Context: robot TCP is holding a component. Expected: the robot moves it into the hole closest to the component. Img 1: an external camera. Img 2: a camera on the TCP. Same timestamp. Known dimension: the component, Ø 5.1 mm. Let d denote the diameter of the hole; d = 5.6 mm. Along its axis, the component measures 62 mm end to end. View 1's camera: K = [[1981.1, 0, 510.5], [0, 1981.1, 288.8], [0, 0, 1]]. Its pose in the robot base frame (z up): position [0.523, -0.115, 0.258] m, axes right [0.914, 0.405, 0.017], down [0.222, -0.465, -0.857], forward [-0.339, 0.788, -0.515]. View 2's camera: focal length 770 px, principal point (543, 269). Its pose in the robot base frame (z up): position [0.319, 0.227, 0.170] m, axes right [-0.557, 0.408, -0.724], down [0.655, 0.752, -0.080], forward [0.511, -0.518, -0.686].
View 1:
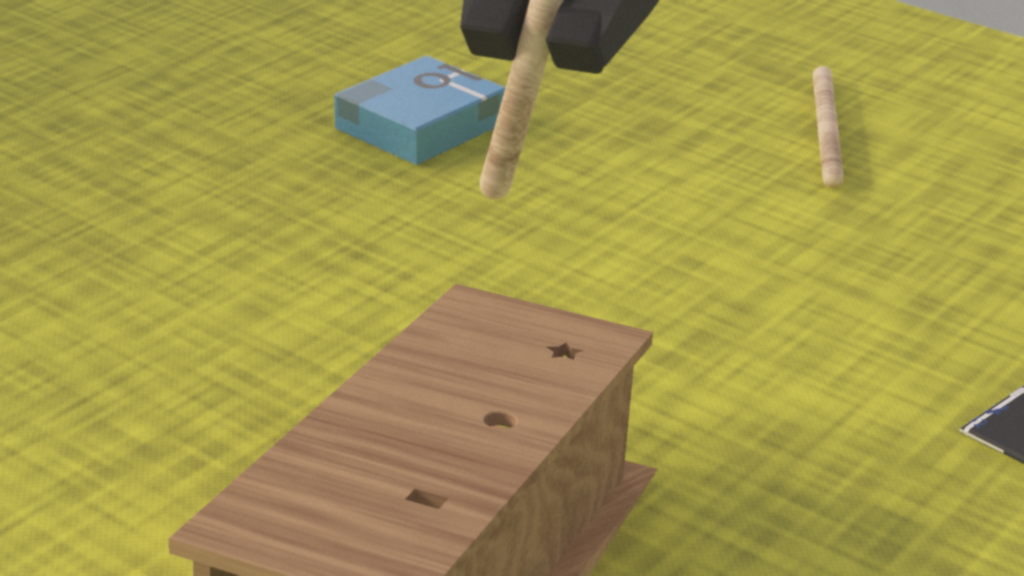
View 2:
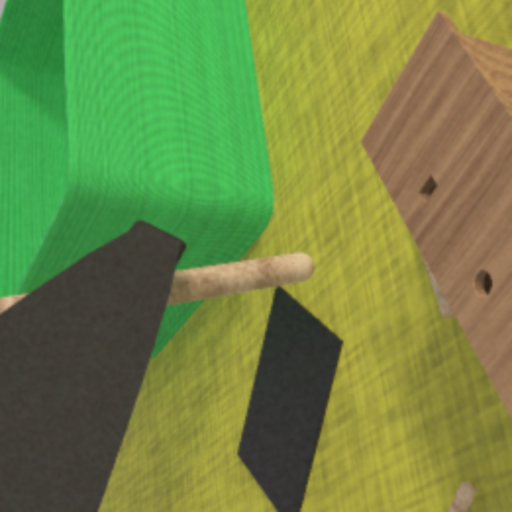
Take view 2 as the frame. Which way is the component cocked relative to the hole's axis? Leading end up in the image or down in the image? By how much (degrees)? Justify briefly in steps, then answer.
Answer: Leading end at (313, 265)
20 mm back along its center line: (193, 284)
If it were straight, that would be at (197, 263)
The difference has a component of 20.9 px down in the image
At about 6.36 px/mm, that's 20.9 / 6.36 = 3.3 mm
Its tail end leans asin(3.3 / 20) = 9° that way, so its leading end points up in the image
So: Up, 9 deg

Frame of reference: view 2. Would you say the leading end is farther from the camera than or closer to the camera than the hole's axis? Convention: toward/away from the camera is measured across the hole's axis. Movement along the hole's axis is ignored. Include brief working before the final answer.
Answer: View 2: leading end at (313, 265), hole at (482, 283)
View 1: leading end at (491, 197), hole at (500, 419)
Let g be the gap along the axis, d the offset away from view 2's camera, and s the offset downward in view 2
s ≈ -3.5 mm
In view 2 it looks 29.4 mm out along the axis: 0.74 g + 0.68 d + 0.01 s = 29.4
In view 1 it looks 35.5 mm out along the axis: 0.87 g - 0.44 d + 0.23 s = 35.5
Solving: g = 41.0 mm, d = -1.4 mm
So: Closer

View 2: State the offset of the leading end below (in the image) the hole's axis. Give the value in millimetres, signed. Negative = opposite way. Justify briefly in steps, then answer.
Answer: Leading end at (313, 265), hole at (482, 283)
Gap along the axis ≈ 41.1 mm
Pushed straight in, it lands at (486, 267)
Its miss has a component of 16.3 px up in the image
Scale that way ≈ 4.65 px/mm
Offset = 16.3 / 4.65 = 3.5 mm
So: -3.5

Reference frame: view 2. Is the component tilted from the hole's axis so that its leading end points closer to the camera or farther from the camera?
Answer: Closer
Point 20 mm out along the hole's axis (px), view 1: (507, 314)
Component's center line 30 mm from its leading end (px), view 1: (540, 25)
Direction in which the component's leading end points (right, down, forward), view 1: [-0.25, 0.86, 0.45]
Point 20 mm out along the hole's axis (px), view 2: (407, 284)
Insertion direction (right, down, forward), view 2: [0.68, 0.01, 0.73]
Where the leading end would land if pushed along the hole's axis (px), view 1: (478, 420)
